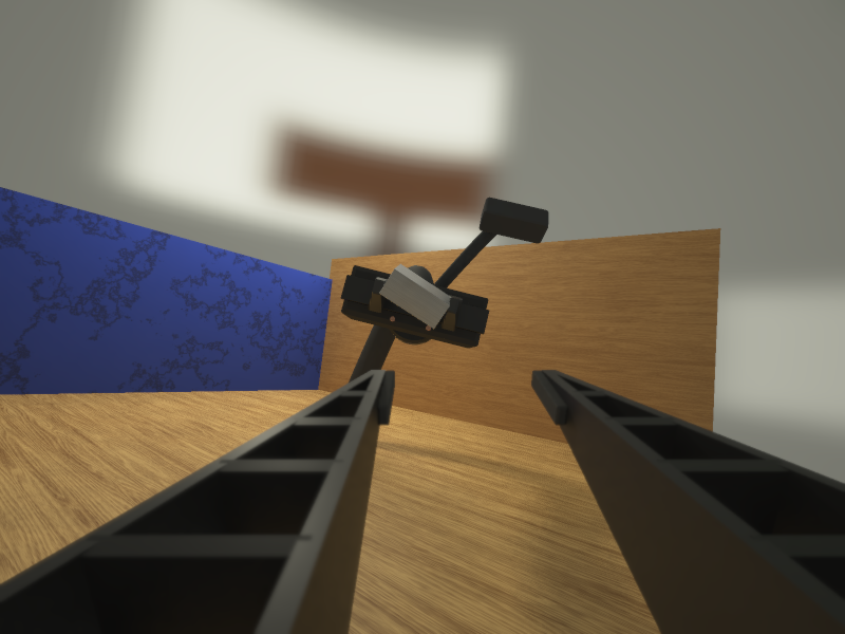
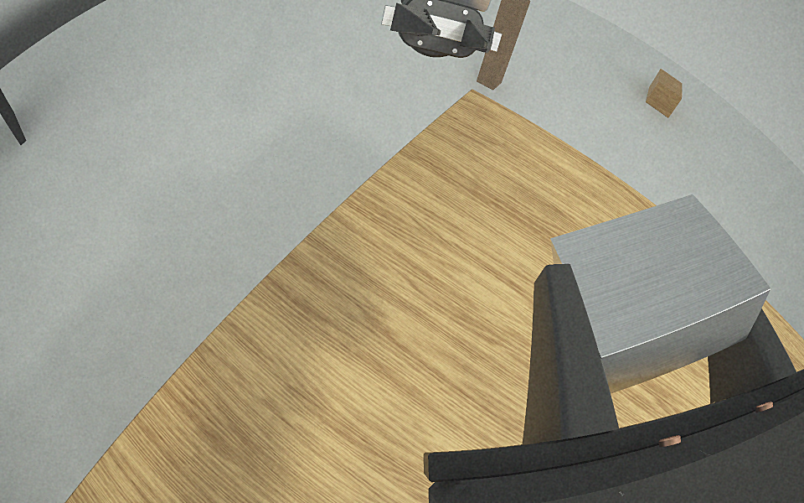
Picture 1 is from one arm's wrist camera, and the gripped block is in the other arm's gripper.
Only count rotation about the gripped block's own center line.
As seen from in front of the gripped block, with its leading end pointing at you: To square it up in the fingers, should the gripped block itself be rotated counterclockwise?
yes
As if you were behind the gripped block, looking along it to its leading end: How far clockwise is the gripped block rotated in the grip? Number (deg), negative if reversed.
-20
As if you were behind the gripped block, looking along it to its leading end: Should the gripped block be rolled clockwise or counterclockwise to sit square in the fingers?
clockwise
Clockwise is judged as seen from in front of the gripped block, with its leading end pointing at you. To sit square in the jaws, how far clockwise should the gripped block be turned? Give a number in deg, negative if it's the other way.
-20
